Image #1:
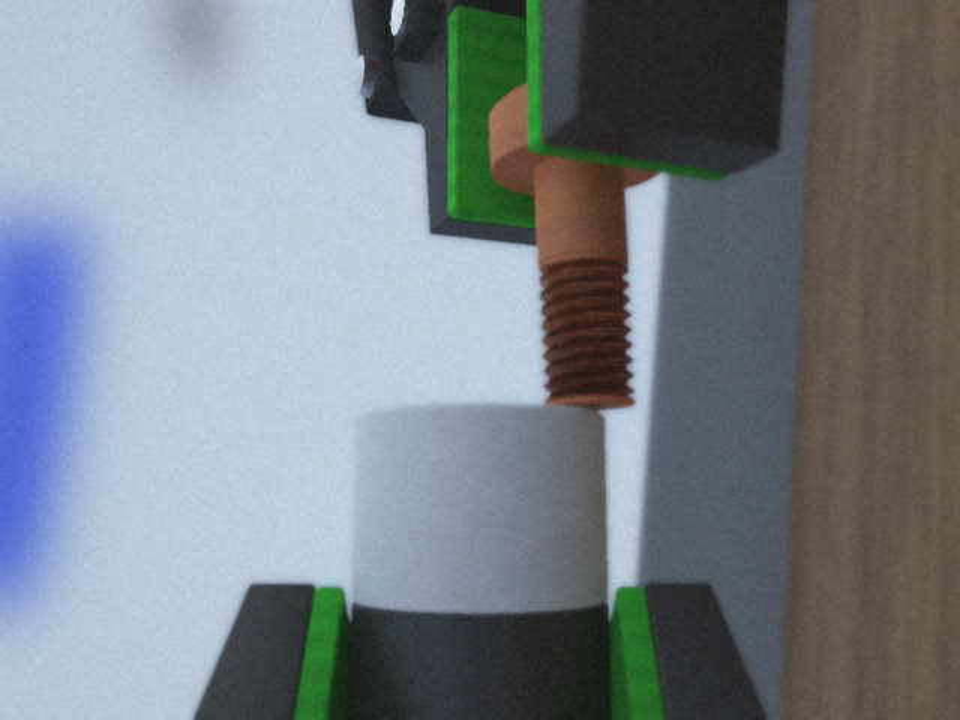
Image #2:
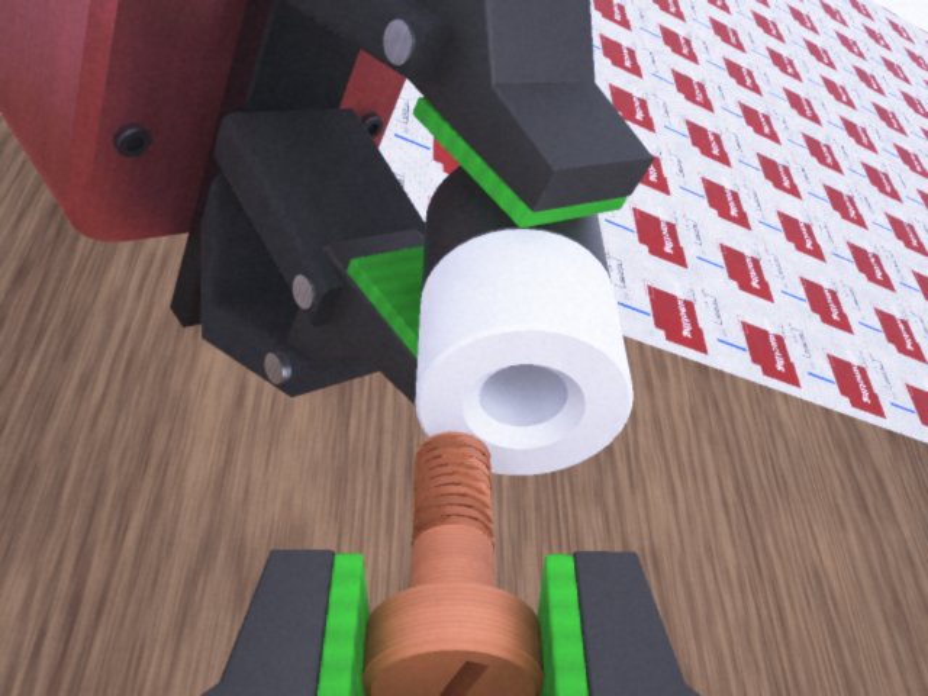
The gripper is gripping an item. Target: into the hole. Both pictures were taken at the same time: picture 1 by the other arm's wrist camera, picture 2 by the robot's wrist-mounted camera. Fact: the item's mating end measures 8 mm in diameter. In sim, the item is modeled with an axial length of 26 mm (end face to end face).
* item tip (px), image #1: (589, 407)
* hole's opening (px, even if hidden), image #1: (479, 415)
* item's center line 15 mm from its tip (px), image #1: (581, 232)
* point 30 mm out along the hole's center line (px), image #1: (479, 89)
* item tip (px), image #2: (452, 455)
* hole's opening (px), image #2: (524, 408)
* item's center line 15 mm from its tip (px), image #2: (452, 577)
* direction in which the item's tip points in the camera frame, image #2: [-0.01, -0.66, 0.75]
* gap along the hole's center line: 0.3 mm
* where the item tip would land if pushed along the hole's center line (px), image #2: (452, 453)
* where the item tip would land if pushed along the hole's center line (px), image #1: (589, 410)

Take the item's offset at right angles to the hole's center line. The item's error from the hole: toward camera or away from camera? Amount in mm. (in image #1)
Toward camera, 3.4 mm.

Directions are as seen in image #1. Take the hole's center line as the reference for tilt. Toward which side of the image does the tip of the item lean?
Right

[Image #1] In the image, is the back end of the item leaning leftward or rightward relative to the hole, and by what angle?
Leftward, 2°
